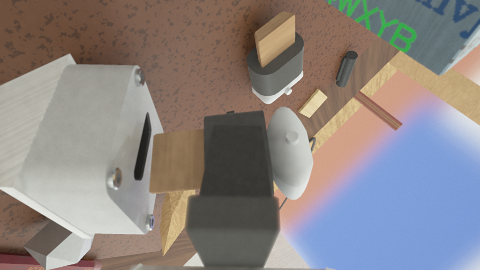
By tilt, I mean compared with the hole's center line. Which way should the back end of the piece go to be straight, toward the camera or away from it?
Away from the camera, by 2°.
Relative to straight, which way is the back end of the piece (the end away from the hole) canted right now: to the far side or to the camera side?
Camera side
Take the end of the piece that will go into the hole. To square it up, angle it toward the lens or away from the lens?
Toward the lens
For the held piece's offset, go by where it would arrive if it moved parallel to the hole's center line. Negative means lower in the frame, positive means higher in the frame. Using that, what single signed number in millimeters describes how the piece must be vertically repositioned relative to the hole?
+7.0 mm
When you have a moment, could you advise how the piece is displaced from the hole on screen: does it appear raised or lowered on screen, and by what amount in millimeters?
Lowered, 7.0 mm
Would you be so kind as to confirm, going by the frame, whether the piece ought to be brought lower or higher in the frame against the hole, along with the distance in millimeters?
Higher, 7.0 mm
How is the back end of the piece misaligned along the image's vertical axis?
Tilted up
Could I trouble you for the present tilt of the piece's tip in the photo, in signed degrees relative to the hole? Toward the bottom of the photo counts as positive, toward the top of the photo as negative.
+7°
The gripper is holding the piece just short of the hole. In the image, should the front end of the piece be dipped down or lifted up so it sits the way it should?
up
